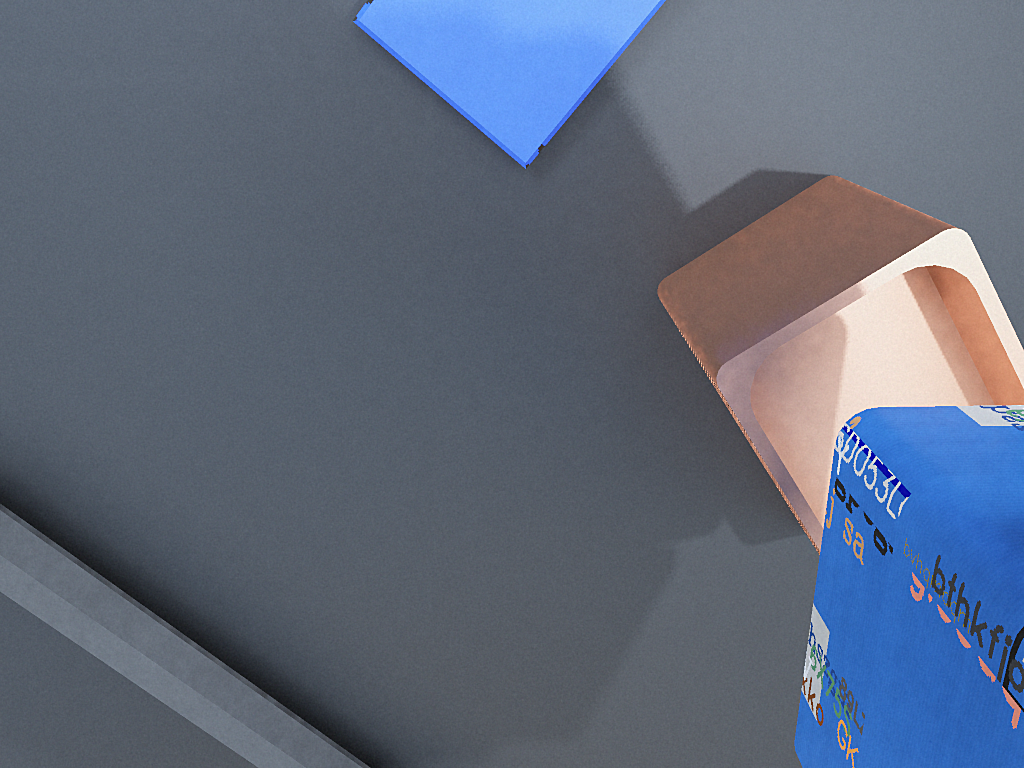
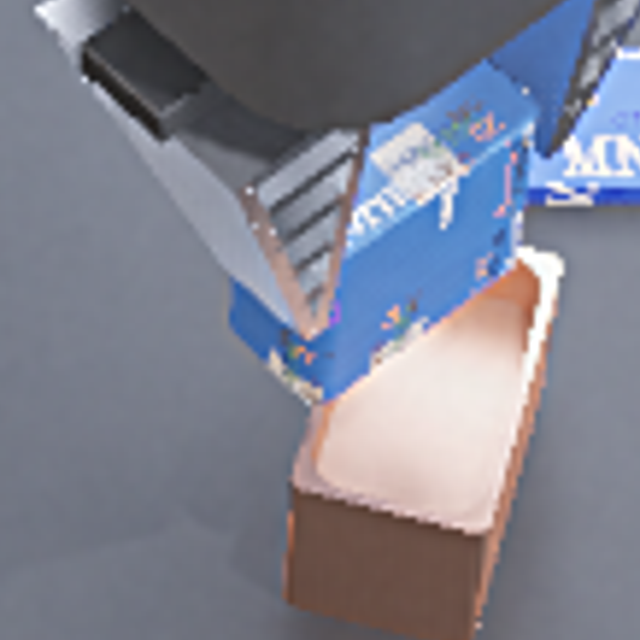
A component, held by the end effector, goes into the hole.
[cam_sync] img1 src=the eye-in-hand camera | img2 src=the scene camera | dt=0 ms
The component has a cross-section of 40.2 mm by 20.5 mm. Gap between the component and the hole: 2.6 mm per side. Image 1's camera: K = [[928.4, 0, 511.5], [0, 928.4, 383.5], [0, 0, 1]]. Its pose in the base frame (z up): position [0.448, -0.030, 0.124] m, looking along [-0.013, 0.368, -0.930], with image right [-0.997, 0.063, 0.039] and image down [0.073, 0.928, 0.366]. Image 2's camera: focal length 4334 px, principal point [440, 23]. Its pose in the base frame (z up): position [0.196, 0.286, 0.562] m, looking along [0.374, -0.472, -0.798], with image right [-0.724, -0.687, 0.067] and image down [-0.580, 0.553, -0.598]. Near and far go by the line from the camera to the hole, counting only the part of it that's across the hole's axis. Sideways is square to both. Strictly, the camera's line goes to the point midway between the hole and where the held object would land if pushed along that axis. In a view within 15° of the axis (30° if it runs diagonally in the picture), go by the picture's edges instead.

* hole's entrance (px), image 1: [928, 473]
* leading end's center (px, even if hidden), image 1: [916, 597]
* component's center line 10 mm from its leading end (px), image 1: [967, 663]
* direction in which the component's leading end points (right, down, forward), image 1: [-0.03, -0.36, 0.93]
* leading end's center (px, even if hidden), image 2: [374, 290]
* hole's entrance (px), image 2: [429, 369]
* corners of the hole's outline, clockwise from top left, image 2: [381, 223], [550, 264], [479, 523], [302, 479]
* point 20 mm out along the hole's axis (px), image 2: [438, 293]
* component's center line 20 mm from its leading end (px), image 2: [382, 208]
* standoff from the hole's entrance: 16.4 mm
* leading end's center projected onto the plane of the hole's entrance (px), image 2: [367, 352]
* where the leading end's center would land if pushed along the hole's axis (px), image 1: [851, 512]
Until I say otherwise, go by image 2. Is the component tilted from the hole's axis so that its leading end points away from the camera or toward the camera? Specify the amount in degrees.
toward, 0.7 degrees
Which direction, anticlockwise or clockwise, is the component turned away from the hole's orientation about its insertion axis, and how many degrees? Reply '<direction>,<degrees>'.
clockwise,33.3
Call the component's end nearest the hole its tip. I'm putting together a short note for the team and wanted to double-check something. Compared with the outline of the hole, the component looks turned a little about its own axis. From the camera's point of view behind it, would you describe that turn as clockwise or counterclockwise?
Clockwise
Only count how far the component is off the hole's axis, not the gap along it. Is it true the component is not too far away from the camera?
No
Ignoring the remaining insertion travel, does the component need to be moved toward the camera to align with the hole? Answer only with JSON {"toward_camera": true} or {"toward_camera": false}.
{"toward_camera": true}
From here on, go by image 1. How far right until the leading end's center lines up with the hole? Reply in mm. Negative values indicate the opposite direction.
9.0
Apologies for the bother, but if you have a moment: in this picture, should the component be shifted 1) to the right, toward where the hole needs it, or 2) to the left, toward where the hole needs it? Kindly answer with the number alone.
1
